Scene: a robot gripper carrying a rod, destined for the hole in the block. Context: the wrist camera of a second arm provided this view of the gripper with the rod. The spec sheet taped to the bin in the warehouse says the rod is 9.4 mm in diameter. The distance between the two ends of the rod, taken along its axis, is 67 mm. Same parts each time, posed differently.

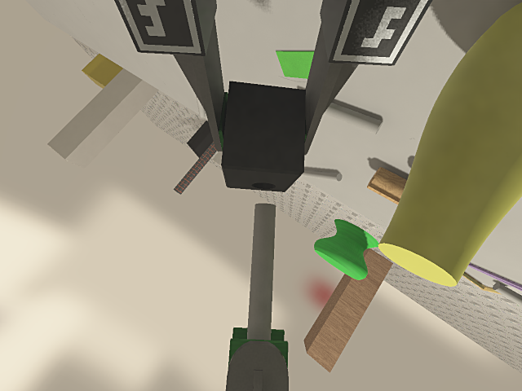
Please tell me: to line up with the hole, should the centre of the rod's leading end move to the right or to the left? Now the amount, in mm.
1 mm left
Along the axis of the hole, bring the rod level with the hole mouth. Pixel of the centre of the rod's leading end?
[266, 188]

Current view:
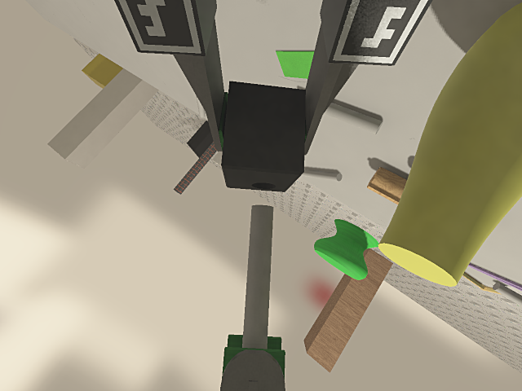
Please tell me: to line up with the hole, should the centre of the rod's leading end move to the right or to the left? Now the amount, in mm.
0 mm
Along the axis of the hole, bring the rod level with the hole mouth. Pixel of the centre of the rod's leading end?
[263, 186]
